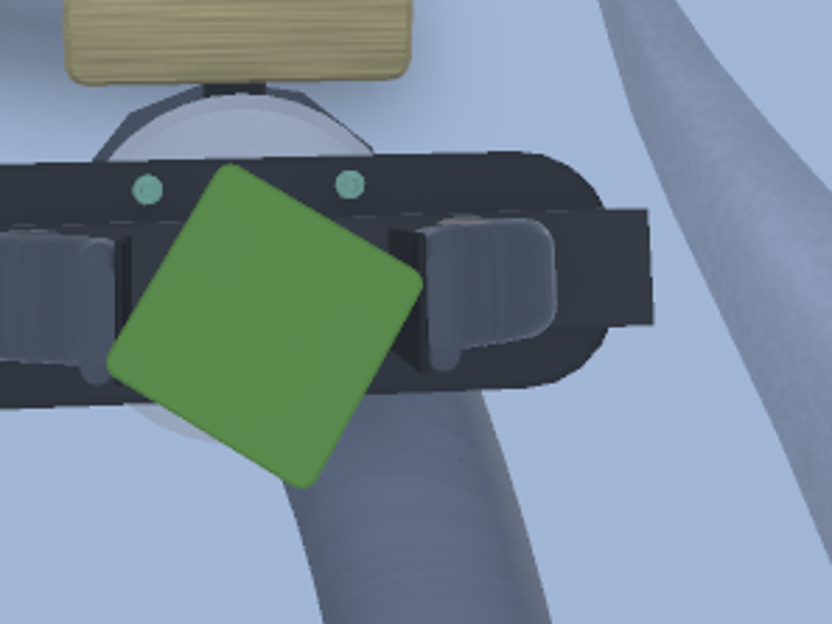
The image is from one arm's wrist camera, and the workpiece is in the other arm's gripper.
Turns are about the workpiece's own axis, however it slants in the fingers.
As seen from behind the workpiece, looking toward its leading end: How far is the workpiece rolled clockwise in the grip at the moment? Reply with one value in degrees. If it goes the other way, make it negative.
-32
